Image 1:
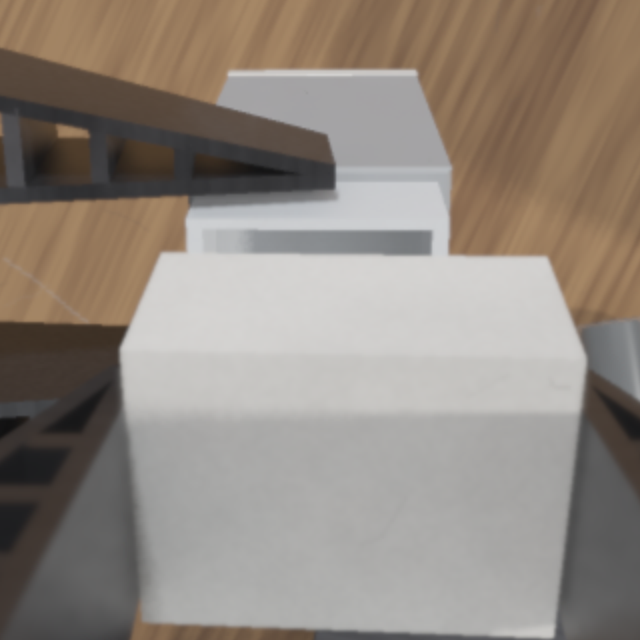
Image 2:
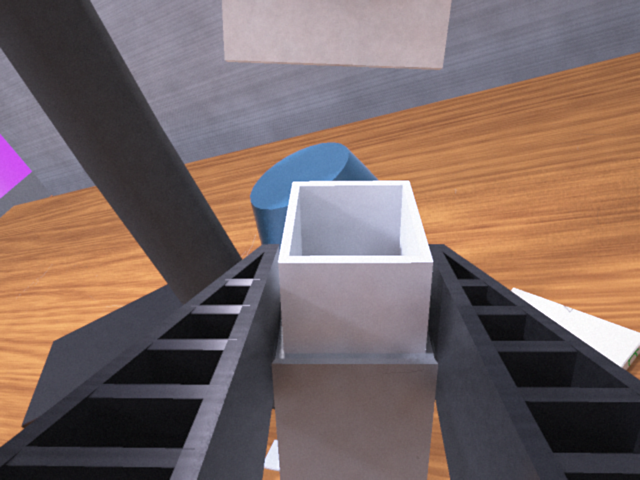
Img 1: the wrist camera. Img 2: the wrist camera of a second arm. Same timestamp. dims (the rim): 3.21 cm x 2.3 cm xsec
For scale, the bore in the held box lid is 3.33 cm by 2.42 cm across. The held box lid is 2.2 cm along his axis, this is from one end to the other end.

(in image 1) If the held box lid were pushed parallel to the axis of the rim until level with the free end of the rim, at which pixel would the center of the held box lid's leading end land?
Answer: (346, 283)

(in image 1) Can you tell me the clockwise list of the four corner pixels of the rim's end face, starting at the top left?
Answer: (186, 218), (449, 219), (440, 390), (193, 387)

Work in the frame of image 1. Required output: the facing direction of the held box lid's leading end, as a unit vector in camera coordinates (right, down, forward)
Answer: [0.08, -0.44, 0.90]

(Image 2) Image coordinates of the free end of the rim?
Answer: (352, 216)

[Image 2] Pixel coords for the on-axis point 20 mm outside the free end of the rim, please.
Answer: (353, 101)

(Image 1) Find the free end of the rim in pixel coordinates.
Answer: (316, 306)

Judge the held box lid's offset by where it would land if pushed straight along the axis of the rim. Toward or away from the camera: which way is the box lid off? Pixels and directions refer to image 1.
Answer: Toward the camera

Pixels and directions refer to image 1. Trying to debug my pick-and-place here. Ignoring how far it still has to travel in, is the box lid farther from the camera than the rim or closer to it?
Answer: Closer

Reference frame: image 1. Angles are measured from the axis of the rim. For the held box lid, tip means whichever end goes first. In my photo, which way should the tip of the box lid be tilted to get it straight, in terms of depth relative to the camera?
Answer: Away from the camera

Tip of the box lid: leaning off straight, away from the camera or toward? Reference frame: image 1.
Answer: Toward

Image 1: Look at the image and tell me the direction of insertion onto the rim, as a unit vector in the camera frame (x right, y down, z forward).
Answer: [0.06, -0.39, 0.92]

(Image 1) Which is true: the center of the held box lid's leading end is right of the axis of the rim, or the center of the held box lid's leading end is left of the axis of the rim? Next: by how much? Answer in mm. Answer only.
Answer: right, 3.7 mm

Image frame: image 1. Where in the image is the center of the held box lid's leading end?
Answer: (349, 381)

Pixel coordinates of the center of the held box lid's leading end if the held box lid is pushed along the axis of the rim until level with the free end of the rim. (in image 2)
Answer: (335, 207)

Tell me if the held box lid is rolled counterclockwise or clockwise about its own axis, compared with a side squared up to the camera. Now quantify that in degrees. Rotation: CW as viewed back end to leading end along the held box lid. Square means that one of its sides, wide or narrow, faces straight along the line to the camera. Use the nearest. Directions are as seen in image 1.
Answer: 0°

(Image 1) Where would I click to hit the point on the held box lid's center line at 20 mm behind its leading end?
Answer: (347, 490)

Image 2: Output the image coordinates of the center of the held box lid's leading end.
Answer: (334, 40)

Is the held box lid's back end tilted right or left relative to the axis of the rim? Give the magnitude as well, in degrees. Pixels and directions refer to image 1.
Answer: left, 1°

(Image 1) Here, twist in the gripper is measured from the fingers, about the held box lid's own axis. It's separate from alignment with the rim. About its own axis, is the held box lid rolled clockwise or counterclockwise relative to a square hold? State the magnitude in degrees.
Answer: 0°

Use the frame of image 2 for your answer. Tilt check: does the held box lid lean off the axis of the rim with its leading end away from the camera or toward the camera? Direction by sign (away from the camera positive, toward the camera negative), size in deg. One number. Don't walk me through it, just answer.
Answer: 1

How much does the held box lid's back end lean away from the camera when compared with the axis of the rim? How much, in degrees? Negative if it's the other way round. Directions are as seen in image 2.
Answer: -1

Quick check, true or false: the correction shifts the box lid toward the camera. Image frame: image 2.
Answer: True

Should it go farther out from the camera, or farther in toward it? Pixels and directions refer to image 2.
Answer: Farther in toward the camera, 3.6 mm.
